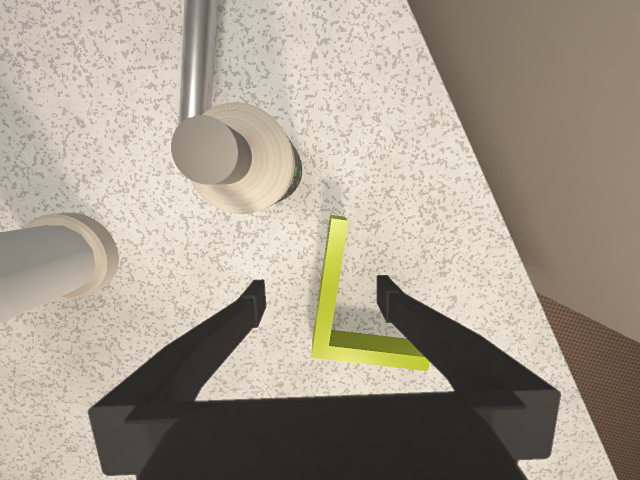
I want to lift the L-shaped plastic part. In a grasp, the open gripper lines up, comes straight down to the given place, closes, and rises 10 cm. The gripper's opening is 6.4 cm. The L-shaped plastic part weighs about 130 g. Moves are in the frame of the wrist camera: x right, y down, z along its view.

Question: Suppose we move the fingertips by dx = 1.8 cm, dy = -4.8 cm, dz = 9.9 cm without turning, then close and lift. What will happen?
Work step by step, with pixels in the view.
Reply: Open fingertips: [305, 222] and [373, 219]
Their height above the table: 3.7 cm
Way in: clear.
Between the pads: nothing. They close 0.3 cm short of it.
Answer: The fingers miss it, and close on air.

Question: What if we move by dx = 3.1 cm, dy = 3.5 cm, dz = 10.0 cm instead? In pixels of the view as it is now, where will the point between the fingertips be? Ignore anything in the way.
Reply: [353, 308]

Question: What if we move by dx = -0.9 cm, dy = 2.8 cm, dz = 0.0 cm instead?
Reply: [305, 340]
